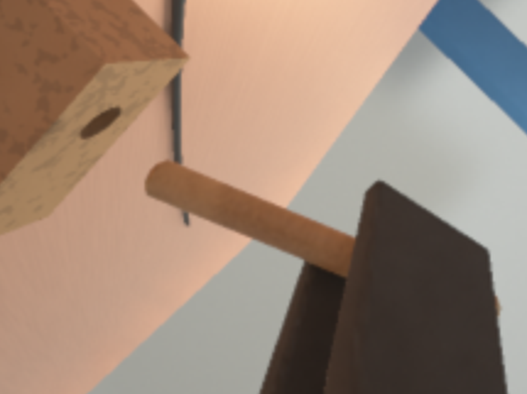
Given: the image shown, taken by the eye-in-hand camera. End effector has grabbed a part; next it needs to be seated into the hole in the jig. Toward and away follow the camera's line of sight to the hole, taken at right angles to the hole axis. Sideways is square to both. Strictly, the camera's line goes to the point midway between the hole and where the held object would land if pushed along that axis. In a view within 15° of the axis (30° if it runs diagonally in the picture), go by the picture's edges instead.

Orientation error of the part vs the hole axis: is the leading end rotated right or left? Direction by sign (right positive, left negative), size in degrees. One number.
-21

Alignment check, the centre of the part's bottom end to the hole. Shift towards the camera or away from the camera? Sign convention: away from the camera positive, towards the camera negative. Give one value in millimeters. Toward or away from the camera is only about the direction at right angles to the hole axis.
-1.5

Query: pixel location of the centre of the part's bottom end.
[152, 175]

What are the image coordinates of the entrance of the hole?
[101, 122]

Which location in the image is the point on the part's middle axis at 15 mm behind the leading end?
[248, 214]

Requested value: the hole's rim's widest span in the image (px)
51

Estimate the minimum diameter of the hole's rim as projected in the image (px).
16

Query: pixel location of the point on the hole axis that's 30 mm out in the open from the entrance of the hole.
[247, 270]

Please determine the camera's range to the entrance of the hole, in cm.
9.8 cm

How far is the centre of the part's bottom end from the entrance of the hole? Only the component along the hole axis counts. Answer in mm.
10.3 mm

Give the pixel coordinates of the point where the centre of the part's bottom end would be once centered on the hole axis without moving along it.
[150, 173]

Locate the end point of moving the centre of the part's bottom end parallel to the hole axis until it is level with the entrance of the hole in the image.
[103, 125]
